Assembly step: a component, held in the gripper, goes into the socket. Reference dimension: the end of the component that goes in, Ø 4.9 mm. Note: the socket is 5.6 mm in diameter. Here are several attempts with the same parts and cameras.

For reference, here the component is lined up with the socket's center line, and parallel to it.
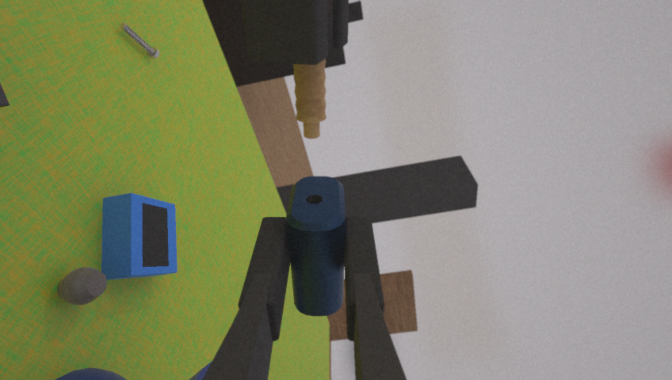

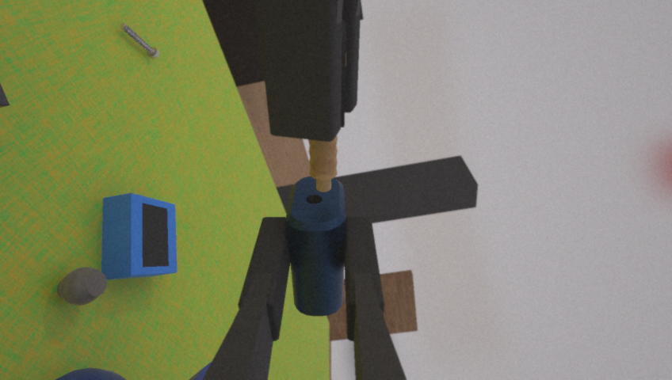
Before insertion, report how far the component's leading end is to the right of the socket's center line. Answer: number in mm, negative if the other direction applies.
3.3
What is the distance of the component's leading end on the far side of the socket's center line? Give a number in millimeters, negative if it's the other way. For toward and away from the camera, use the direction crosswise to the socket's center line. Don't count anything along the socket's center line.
-1.0
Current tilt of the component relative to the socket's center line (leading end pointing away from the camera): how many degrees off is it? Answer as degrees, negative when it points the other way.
0.0
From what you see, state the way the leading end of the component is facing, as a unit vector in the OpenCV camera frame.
[0.00, 0.85, 0.53]
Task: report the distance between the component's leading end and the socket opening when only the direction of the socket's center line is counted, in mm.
4.9 mm

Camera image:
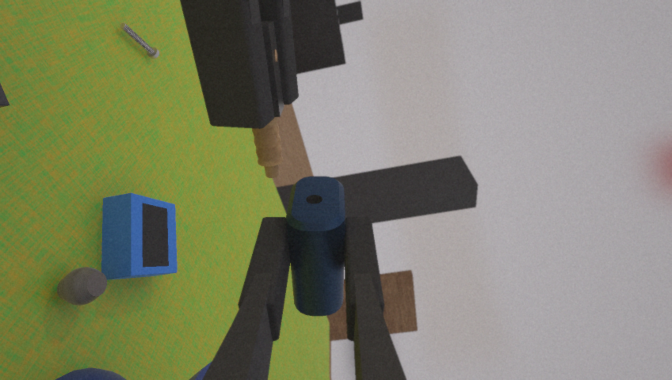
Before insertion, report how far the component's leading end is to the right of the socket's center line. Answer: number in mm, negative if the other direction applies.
-13.6
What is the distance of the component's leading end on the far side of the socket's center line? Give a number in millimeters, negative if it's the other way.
12.3
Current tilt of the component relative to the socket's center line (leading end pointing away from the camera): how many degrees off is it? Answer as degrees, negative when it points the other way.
-0.9
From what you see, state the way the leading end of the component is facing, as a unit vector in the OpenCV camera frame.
[0.04, 0.86, 0.52]
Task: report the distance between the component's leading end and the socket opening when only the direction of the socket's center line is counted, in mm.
3.5 mm

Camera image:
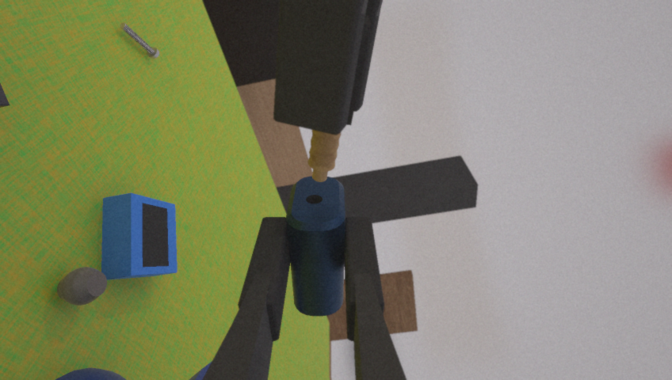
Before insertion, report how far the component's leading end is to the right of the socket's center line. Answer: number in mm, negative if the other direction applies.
2.0
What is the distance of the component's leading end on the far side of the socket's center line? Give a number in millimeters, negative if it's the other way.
1.8
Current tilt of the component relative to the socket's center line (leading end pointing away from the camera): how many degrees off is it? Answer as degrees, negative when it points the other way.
6.9
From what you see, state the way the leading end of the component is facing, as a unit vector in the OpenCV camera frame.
[-0.15, 0.78, 0.61]
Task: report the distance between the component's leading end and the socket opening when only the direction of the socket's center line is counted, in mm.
7.3 mm

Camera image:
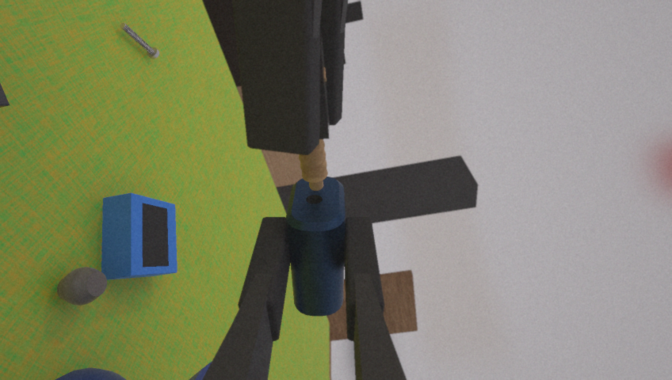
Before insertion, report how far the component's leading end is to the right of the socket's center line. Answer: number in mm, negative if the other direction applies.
1.0
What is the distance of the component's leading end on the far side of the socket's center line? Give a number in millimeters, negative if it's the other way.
5.5
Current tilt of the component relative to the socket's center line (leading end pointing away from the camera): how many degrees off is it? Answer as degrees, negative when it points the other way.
10.9
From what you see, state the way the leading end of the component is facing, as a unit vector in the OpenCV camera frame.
[0.07, 0.73, 0.68]
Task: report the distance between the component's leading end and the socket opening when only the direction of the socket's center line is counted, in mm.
1.8 mm

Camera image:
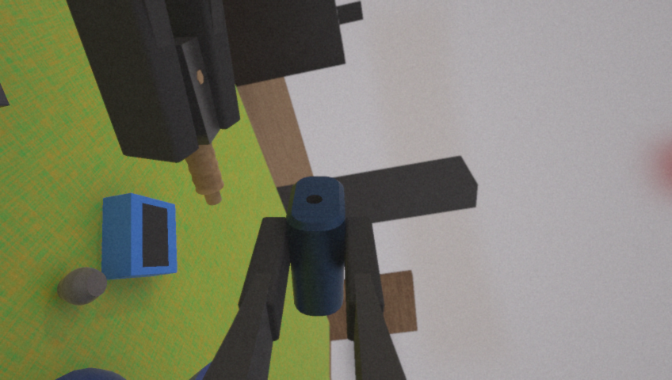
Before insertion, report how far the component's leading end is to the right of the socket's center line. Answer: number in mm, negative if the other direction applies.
-32.2
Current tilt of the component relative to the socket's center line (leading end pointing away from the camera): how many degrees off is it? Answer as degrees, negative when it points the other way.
1.8
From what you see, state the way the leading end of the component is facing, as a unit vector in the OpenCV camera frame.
[0.05, 0.82, 0.56]
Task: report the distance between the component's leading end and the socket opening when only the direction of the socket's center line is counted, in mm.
1.0 mm

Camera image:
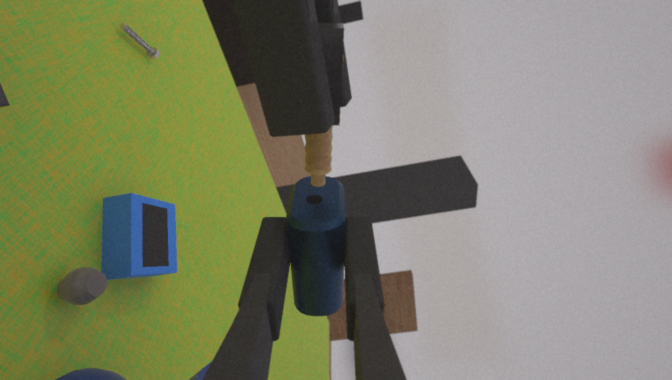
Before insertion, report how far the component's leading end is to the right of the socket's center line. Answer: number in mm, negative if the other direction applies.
1.5
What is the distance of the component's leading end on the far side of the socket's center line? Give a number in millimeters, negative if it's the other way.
4.0
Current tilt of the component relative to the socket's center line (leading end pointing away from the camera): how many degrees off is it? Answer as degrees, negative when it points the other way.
0.4
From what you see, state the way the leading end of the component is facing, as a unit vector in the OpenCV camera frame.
[-0.04, 0.85, 0.53]
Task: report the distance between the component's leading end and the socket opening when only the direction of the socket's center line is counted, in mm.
3.8 mm
